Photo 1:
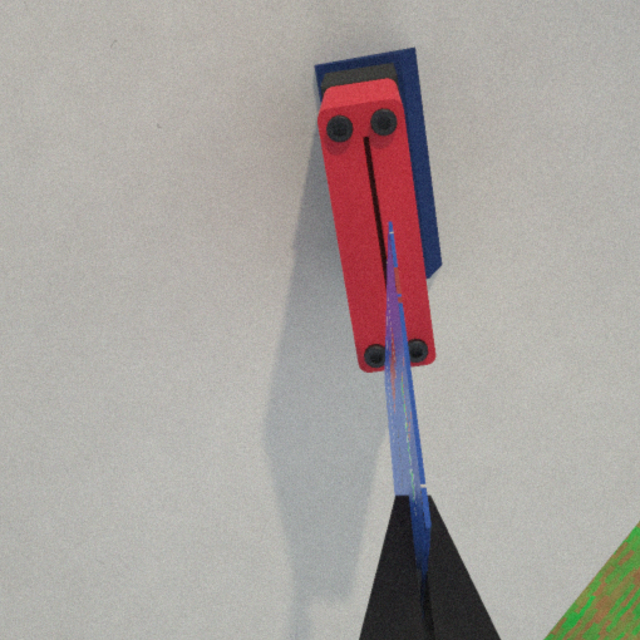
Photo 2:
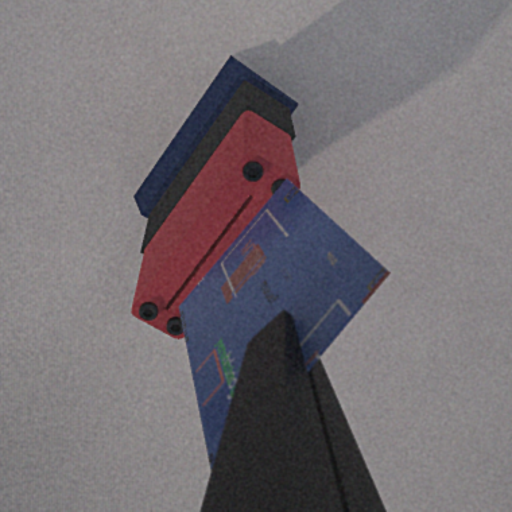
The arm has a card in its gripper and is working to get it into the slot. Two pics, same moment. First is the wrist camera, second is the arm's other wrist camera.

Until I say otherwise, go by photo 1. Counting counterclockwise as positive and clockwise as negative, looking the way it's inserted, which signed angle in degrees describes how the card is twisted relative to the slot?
-8.2°
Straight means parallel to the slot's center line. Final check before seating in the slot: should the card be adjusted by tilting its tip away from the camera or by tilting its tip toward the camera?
It should be adjusted by tilting its tip 16.2° away from the camera.
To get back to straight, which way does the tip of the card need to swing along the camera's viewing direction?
Away from the camera
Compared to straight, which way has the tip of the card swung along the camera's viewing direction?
Toward the camera
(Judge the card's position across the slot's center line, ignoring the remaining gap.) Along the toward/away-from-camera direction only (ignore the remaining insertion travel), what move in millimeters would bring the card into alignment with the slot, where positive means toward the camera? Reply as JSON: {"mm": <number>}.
{"mm": 15.5}
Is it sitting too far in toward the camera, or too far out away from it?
Too far out away from it
